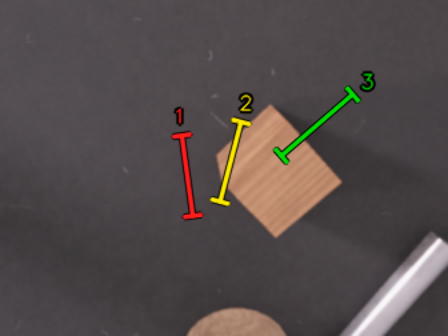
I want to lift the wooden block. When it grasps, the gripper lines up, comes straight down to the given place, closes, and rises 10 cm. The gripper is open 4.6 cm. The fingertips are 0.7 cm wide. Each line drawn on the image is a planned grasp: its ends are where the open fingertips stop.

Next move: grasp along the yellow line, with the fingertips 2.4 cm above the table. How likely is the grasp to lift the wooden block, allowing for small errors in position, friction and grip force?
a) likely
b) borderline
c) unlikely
c
